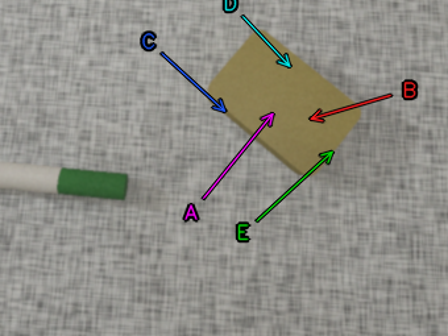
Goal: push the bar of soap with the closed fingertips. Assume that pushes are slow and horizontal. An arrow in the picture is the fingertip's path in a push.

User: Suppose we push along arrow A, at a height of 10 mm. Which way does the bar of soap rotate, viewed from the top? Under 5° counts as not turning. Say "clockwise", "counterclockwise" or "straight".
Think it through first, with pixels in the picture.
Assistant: The push goes from (203, 198) to (272, 114).
In the picture, it goes mostly up.
The center of mass is at (281, 103).
The push's line passes through the center of mass.
Pushing up, through the center of mass, slides it with almost no turn.
Answer: straight
